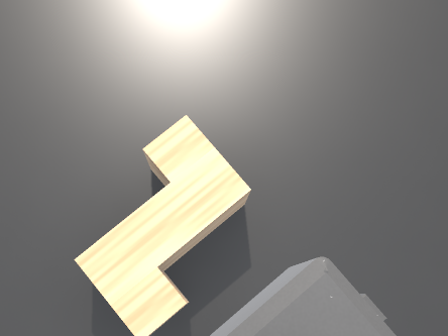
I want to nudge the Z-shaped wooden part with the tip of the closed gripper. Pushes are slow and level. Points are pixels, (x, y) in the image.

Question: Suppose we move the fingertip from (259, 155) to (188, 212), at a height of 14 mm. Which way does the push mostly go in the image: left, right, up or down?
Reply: left

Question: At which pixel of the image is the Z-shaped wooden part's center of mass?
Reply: (167, 229)

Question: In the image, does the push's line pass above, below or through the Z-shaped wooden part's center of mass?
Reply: Through it

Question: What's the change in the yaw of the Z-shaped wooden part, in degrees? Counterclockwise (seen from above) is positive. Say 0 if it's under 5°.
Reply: 0
